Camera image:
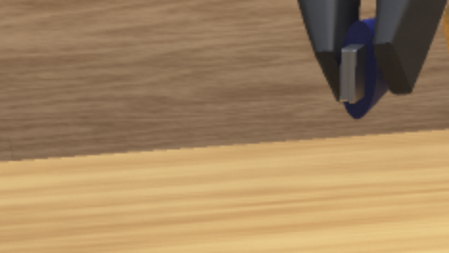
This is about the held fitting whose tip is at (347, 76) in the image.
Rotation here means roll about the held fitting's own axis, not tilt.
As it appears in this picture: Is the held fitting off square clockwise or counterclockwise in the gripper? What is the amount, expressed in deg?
clockwise, 11 degrees
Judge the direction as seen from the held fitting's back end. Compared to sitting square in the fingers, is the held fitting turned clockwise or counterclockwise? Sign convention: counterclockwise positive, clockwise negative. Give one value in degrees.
+11
